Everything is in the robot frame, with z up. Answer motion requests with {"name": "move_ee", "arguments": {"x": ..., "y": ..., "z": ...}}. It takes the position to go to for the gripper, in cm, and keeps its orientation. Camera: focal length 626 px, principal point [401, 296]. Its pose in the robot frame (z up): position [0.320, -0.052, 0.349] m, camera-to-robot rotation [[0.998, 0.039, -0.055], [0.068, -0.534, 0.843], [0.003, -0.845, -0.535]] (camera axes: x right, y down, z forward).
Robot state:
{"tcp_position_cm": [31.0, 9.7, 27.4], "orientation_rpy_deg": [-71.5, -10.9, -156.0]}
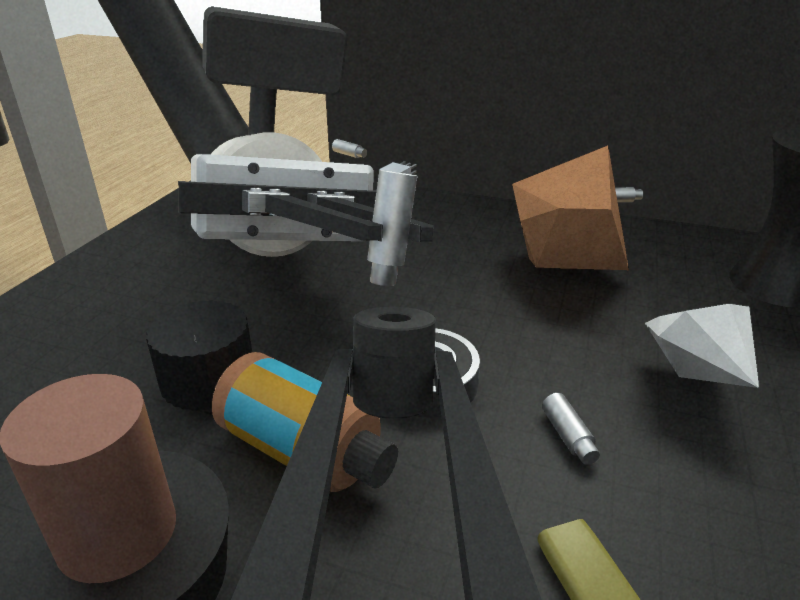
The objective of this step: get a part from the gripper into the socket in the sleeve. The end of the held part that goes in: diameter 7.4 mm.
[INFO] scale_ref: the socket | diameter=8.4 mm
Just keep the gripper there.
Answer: {"name": "move_ee", "arguments": {"x": 31.0, "y": 9.7, "z": 27.4}}
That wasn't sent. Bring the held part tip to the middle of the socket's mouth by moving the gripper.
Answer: {"name": "move_ee", "arguments": {"x": 31.5, "y": 8.1, "z": 27.3}}
